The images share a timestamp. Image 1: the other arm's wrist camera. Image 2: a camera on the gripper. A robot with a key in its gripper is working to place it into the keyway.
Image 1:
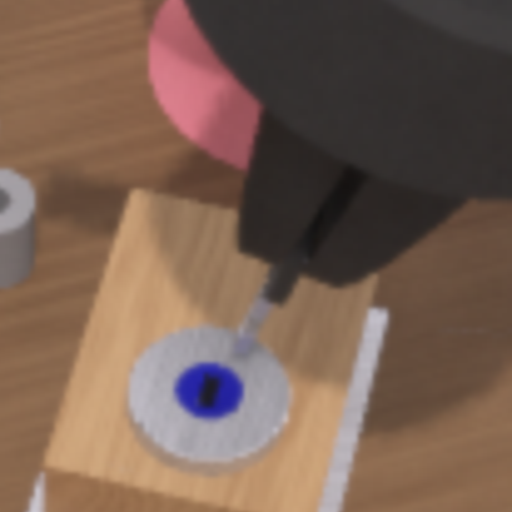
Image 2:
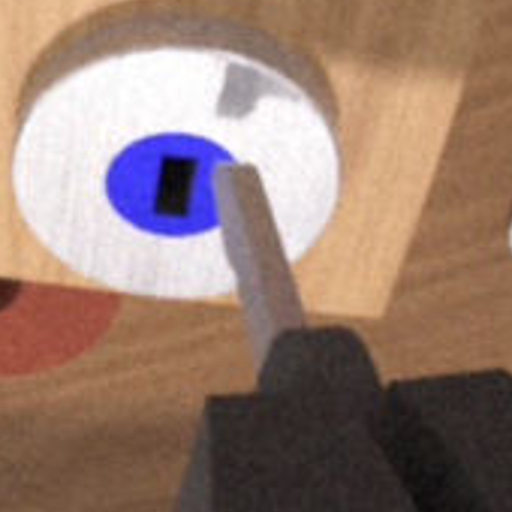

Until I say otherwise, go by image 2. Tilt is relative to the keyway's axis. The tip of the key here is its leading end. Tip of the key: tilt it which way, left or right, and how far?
12° to the right
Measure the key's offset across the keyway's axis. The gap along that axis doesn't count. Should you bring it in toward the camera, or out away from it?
Out away from it
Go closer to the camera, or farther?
Farther.
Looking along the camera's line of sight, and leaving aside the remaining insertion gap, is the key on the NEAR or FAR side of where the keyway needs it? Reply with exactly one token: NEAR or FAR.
NEAR
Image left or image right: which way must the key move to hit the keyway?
Image left
